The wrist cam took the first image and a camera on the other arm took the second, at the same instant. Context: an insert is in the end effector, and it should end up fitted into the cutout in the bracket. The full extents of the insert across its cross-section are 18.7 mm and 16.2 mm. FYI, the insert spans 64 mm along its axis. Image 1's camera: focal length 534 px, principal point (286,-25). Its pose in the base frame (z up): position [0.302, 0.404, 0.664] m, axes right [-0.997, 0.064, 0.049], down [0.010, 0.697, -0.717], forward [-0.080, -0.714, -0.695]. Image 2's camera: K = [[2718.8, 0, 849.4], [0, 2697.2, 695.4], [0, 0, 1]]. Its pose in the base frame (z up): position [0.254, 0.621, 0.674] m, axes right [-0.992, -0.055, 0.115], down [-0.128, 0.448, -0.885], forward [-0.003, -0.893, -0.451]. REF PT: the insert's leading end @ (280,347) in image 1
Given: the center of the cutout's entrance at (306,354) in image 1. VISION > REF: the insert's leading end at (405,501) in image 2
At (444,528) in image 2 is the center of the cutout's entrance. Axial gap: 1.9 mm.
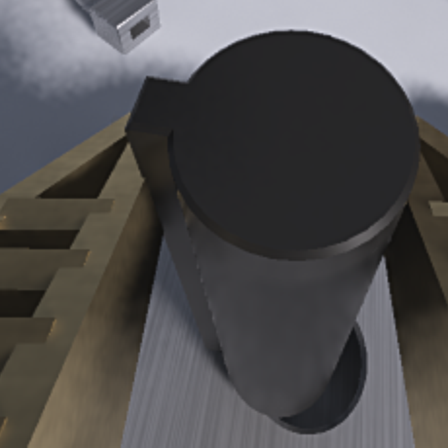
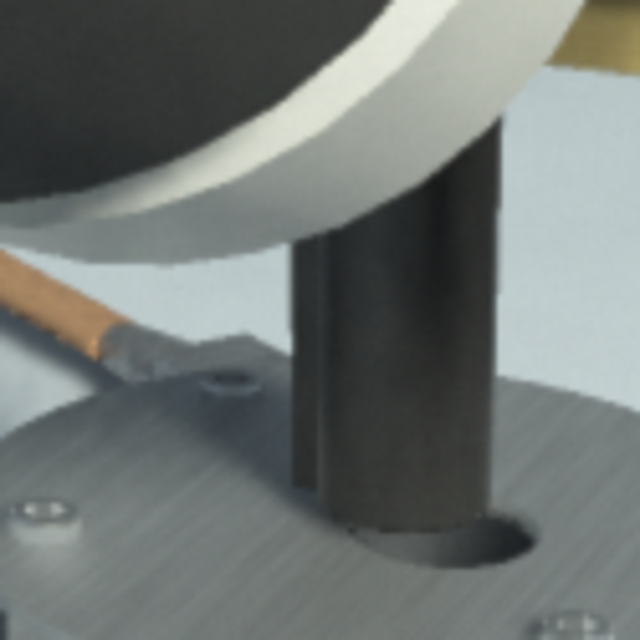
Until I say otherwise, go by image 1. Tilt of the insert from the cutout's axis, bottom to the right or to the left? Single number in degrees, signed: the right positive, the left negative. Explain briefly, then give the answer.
Bottom at (280,347)
50 mm back along its center line: (288,208)
If it were straight, that would be at (304,205)
The difference has a component of 16.1 px to the left
At about 12.16 px/mm, that's 16.1 / 12.16 = 1.3 mm
Its back end leans asin(1.3 / 50) = 1° that way, so its bottom points to the right
Answer: 1
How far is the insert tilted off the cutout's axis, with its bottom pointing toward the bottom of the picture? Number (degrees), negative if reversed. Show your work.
Bottom at (280,347)
50 mm back along its center line: (288,208)
If it were straight, that would be at (304,205)
The difference has a component of 3.9 px toward the bottom of the picture
At about 12.26 px/mm, that's 3.9 / 12.26 = 0.3 mm
Its back end leans asin(0.3 / 50) = 0° that way
Answer: 0
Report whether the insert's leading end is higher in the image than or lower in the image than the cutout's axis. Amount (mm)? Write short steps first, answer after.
Bottom at (280,347), cutout at (306,354)
Gap along the axis ≈ 1.9 mm
Pushed straight in, it lands at (279,350)
Its miss has a component of 4.4 px toward the top of the picture
Scale that way ≈ 8.04 px/mm
Offset = 4.4 / 8.04 = 0.5 mm
Answer: 0.5 mm higher
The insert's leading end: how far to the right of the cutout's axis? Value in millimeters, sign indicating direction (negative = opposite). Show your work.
Bottom at (280,347), cutout at (306,354)
Gap along the axis ≈ 1.9 mm
Pushed straight in, it lands at (279,350)
Its miss has a component of 26.9 px to the left
Scale that way ≈ 6.67 px/mm
Offset = 26.9 / 6.67 = 4.0 mm
Answer: -4.0
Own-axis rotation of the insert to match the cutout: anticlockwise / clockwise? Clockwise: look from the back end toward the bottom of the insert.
anticlockwise
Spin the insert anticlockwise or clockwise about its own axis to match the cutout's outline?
anticlockwise
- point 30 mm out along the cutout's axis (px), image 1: (327,294)
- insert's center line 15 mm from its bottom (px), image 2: (407,352)
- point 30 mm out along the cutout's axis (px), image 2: (460,224)
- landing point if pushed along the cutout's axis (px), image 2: (404,519)
